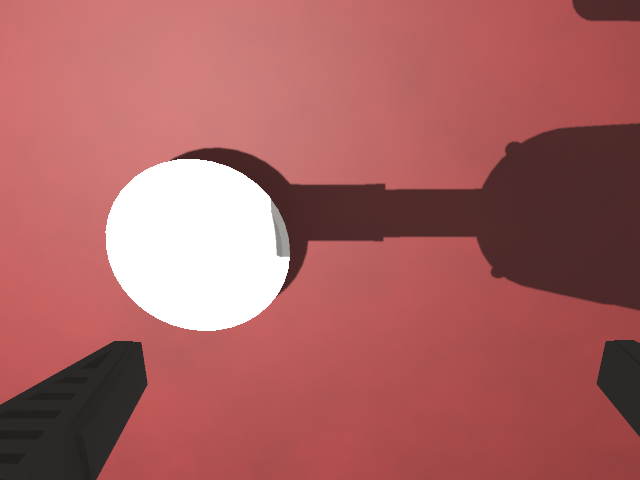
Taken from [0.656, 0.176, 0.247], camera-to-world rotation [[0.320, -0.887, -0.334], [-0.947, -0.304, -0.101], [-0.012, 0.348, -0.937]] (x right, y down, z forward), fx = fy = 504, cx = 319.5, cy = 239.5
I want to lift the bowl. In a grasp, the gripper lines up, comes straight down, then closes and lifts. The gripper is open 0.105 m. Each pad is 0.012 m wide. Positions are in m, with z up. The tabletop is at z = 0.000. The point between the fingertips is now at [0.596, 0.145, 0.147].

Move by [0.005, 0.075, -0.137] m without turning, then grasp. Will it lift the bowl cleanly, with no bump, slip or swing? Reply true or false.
false

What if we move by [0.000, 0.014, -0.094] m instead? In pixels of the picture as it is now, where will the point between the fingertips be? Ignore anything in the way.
[318, 218]

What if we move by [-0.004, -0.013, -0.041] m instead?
[393, 310]
